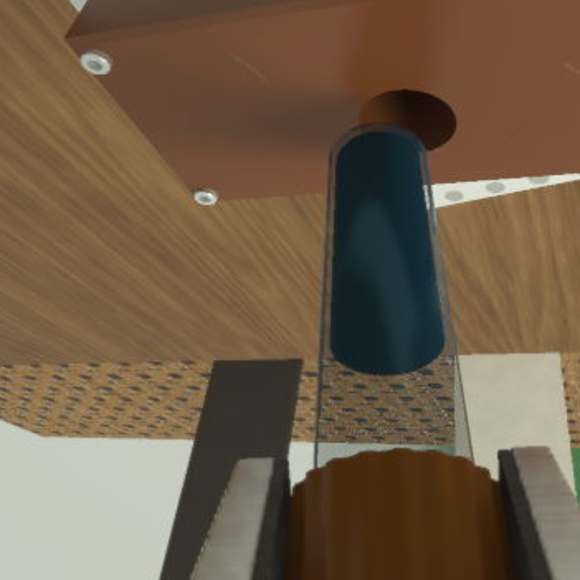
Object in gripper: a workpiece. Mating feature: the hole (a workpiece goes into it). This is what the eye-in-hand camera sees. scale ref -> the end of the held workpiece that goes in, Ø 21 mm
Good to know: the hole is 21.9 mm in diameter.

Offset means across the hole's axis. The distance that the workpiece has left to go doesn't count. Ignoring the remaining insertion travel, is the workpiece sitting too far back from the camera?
Yes.

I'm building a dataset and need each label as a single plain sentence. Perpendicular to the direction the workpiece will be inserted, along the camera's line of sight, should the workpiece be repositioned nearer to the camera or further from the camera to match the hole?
It should be repositioned nearer to the camera.

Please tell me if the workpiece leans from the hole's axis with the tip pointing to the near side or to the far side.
Far side

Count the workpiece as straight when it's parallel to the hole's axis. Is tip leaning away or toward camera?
away

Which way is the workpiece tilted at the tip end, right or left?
Left

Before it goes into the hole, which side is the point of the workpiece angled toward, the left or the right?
It's angled toward the left.

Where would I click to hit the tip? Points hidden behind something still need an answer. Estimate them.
x=377, y=159

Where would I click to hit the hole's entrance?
x=406, y=123

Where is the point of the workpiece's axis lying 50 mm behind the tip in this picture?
x=389, y=379

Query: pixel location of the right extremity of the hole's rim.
x=456, y=127

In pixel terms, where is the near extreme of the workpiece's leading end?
x=378, y=123

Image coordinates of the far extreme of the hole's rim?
x=403, y=153

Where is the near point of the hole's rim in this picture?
x=410, y=89

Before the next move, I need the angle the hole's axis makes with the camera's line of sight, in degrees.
49.9 degrees

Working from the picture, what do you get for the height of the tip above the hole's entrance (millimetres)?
9.5 mm

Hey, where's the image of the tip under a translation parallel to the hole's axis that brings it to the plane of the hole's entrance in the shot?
x=381, y=125

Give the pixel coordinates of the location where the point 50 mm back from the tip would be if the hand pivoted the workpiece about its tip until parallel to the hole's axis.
x=353, y=411

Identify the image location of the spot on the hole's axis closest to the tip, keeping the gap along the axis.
x=404, y=157

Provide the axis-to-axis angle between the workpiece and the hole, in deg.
14.7 degrees
